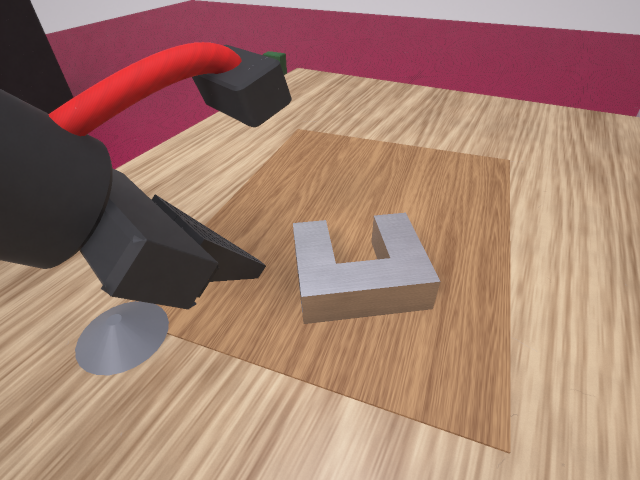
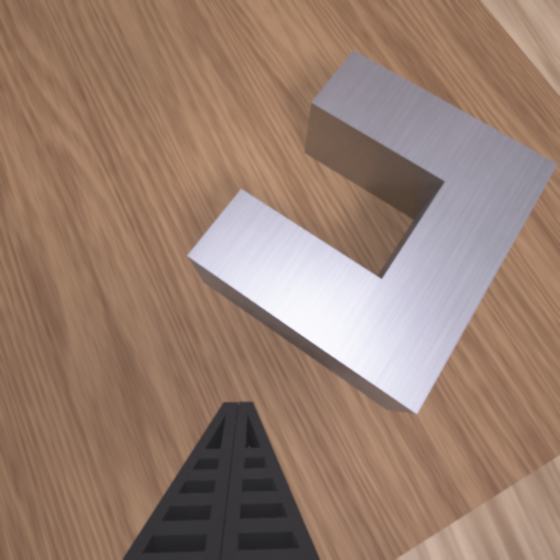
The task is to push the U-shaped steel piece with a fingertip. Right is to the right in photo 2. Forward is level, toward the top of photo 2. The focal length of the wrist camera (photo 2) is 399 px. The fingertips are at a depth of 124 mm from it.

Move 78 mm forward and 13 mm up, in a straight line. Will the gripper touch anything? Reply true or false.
true
